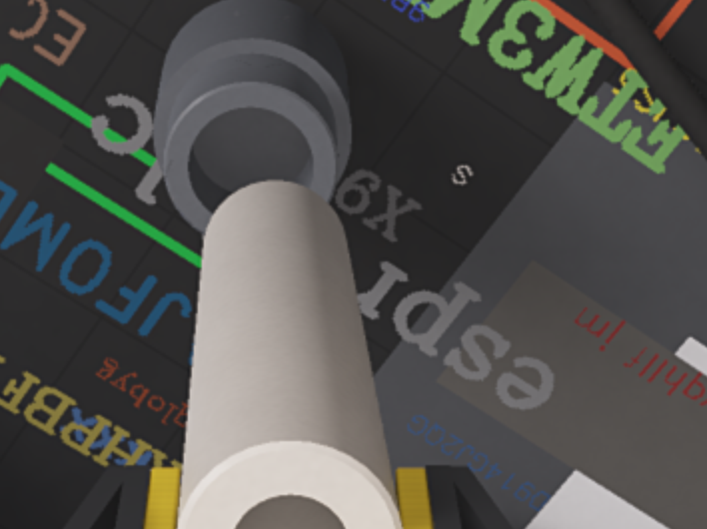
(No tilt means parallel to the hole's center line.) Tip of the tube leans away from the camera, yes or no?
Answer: Yes

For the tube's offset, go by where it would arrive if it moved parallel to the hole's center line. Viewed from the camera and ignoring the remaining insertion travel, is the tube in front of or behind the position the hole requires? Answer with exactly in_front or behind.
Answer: in_front

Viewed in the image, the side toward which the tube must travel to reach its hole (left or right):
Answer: Left

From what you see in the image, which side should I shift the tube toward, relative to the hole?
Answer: The left
